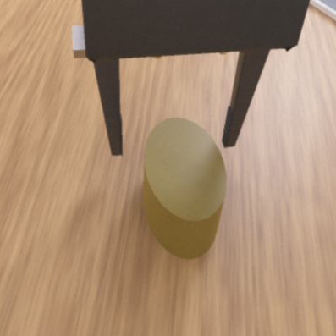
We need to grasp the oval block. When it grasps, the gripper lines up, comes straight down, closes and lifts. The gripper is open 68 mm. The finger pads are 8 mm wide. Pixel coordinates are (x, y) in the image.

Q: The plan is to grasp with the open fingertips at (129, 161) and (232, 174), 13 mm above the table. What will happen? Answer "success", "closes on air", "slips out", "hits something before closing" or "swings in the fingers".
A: success
